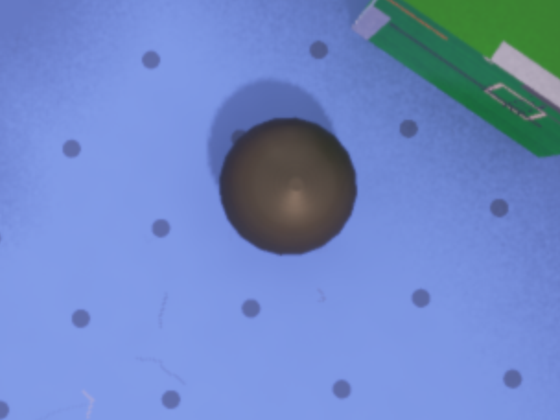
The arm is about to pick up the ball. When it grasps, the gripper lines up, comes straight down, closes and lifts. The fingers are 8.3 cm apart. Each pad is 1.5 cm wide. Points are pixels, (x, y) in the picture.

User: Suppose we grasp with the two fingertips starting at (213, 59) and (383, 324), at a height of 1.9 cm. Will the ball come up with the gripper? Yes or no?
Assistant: Yes
